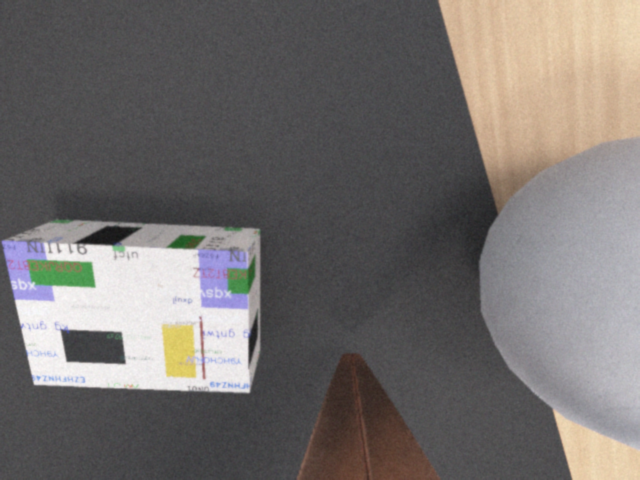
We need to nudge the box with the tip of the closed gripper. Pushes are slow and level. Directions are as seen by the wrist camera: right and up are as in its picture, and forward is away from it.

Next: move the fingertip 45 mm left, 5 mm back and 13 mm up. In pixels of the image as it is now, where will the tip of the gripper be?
(203, 320)

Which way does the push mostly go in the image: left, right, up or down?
left

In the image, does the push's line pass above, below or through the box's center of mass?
Through it

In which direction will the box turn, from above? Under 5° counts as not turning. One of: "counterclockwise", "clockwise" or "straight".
straight

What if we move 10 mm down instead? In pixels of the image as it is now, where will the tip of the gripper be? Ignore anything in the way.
(350, 391)
